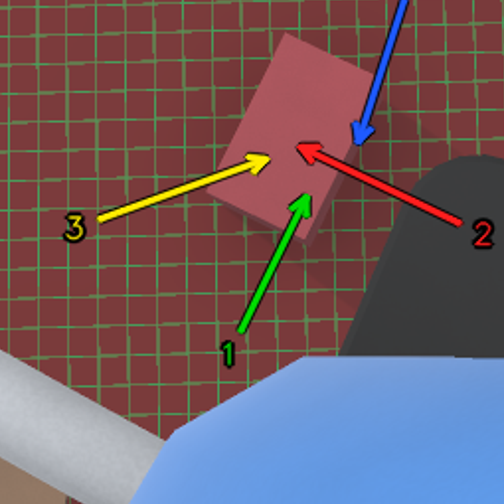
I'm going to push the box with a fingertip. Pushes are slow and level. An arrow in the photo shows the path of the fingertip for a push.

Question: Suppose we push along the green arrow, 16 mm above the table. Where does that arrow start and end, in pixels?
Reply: From [241, 330] to [306, 197]

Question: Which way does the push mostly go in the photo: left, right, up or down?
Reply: up

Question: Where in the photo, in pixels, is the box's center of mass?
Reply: [298, 143]

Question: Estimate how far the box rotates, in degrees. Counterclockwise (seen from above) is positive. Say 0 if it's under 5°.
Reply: 13
